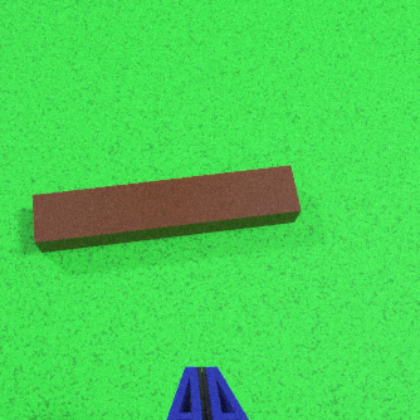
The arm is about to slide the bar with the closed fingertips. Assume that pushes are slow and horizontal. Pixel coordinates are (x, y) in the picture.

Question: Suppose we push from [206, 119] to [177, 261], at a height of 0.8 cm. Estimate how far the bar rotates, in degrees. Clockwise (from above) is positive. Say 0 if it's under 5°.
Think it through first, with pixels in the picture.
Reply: In the picture, it goes mostly down.
The center of mass is at [166, 209].
The push's line passes right of the center of mass.
Pushing down, right of the center of mass, turns it clockwise.
Answer: 45
